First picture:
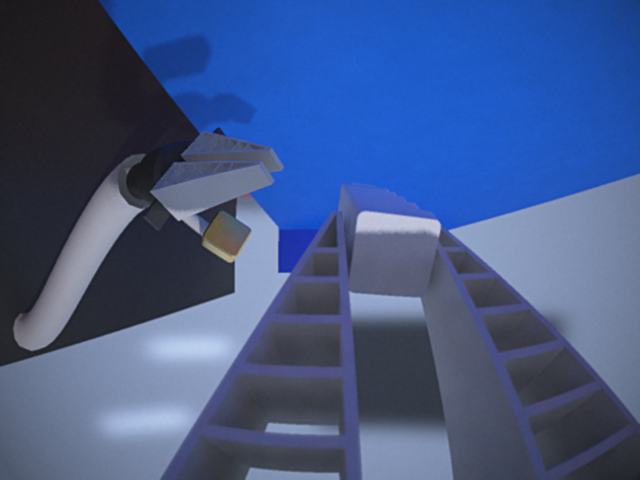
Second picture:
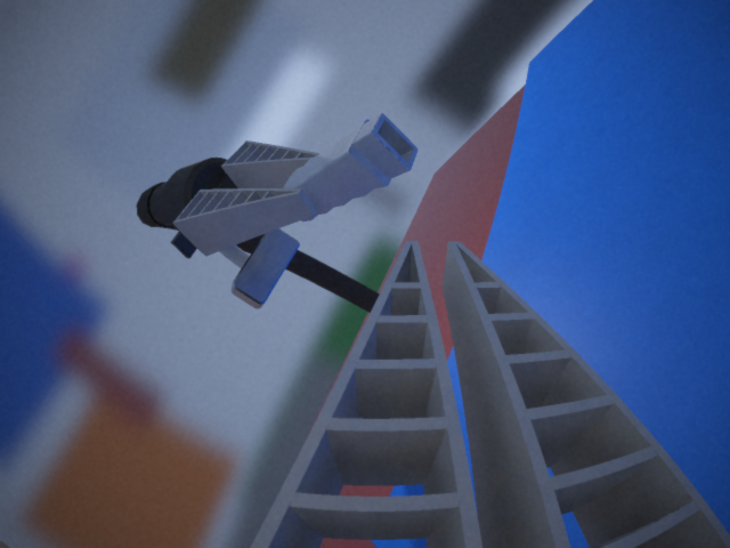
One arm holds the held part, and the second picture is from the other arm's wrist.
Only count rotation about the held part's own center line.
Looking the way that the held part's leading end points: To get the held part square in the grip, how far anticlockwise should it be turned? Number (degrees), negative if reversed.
6.2

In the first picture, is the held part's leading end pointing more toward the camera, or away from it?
away

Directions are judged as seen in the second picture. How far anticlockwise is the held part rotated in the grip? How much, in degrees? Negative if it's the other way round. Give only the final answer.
6.2

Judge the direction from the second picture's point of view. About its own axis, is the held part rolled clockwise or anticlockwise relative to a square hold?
anticlockwise

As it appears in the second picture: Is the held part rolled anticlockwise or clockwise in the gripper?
anticlockwise
